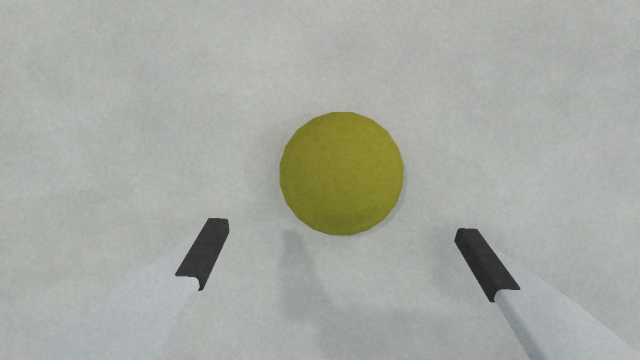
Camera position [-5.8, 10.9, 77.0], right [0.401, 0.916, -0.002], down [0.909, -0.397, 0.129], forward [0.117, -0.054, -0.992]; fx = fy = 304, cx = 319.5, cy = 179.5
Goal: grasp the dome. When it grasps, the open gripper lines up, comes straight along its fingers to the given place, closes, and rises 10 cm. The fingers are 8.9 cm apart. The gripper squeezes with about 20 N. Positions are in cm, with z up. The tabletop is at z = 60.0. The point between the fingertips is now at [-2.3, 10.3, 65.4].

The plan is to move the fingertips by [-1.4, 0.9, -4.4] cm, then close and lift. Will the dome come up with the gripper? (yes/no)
yes

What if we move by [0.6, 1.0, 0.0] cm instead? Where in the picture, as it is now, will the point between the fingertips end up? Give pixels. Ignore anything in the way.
[371, 234]
